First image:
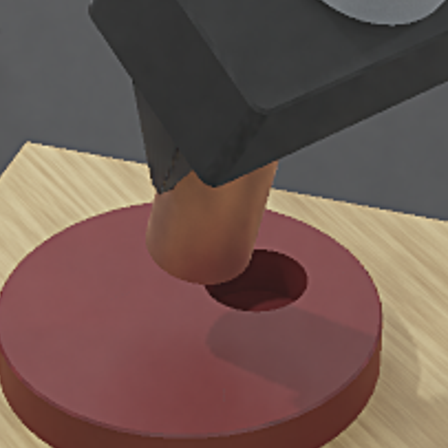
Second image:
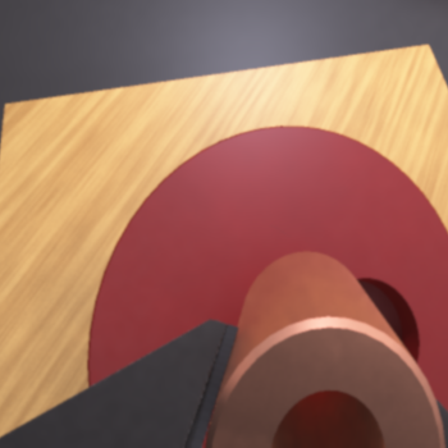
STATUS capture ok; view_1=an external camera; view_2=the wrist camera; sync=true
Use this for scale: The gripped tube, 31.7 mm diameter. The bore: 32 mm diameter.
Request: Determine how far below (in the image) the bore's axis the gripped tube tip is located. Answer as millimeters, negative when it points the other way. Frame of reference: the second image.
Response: -5
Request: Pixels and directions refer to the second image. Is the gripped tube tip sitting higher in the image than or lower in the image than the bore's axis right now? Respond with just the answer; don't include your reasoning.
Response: Higher
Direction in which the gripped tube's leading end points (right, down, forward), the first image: [-0.20, 0.68, 0.71]
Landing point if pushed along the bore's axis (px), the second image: (293, 317)
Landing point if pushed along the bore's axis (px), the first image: (199, 313)
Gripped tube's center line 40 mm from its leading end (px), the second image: (319, 408)
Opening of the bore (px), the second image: (369, 336)
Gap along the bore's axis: 26 mm
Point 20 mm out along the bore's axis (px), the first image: (256, 226)
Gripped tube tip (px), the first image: (198, 243)
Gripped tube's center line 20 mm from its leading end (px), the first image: (210, 197)
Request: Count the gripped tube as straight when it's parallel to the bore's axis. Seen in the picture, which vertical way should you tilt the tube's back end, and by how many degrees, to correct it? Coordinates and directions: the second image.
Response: Up, 15°
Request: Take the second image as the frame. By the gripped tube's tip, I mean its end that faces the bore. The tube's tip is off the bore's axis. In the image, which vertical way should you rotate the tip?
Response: Down
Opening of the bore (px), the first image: (255, 279)
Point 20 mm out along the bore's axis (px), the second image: (389, 342)
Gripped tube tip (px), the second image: (305, 320)
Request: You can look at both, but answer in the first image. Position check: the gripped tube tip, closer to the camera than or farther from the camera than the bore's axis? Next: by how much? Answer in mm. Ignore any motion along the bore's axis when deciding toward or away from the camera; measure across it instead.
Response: Closer, 17 mm
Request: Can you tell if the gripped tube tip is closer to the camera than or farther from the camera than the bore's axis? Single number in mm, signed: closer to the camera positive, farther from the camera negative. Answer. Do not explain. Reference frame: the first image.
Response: 17
